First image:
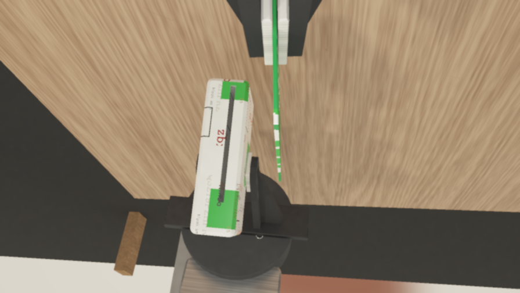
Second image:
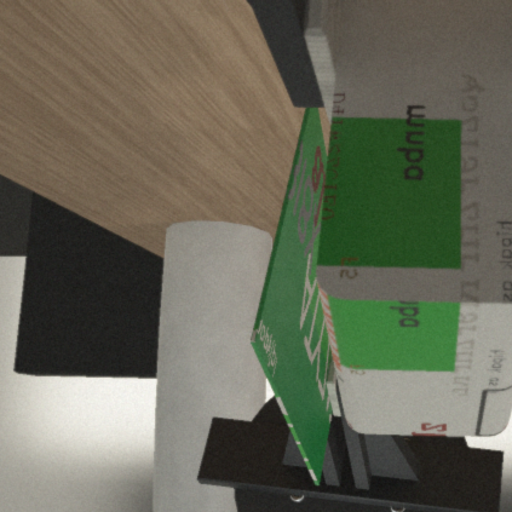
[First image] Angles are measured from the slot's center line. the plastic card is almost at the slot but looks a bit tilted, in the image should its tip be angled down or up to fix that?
its tip should be angled up.

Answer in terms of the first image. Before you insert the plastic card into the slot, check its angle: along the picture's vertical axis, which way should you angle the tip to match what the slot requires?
Up

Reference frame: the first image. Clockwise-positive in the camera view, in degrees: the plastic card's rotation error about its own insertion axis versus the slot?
-5°

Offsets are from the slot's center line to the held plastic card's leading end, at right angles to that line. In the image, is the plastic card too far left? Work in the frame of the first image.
No

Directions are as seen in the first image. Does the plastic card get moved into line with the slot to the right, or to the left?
left

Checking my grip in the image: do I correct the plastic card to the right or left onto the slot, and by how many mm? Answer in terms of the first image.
Left, 24.1 mm

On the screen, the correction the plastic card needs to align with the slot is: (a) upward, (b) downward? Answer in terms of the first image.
(b) downward

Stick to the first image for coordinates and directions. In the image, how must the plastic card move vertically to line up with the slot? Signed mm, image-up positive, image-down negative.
-6.3 mm

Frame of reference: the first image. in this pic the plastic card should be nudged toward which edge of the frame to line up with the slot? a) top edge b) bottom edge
b
